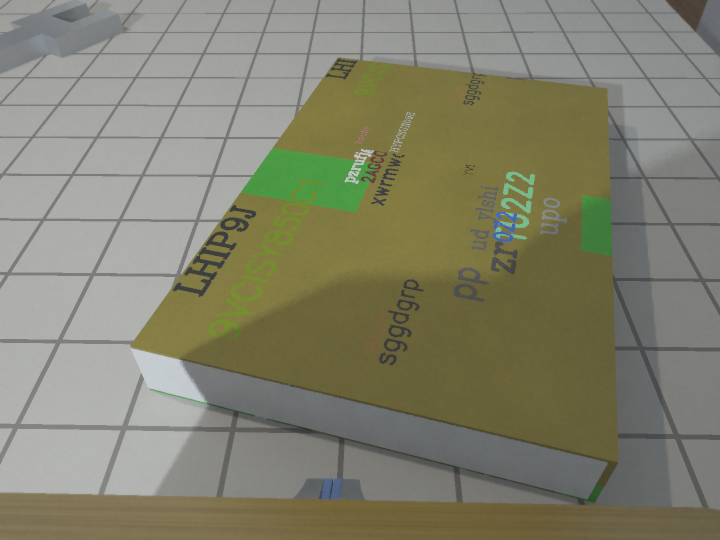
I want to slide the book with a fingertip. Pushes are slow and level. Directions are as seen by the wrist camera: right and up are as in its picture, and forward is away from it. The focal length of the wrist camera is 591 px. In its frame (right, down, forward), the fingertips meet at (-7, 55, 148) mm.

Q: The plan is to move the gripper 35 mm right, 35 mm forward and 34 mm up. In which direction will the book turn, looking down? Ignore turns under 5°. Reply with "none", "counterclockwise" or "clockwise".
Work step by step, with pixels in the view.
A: The push goes from (333, 491) to (452, 340).
In the view, it goes mostly up.
The center of mass is at (424, 208).
The push's line passes right of the center of mass.
Pushing up, right of the center of mass, turns it counterclockwise.
Answer: counterclockwise

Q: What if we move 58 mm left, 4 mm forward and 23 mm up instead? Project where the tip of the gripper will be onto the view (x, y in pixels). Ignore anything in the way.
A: (110, 396)

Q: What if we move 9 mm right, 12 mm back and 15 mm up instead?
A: (370, 445)
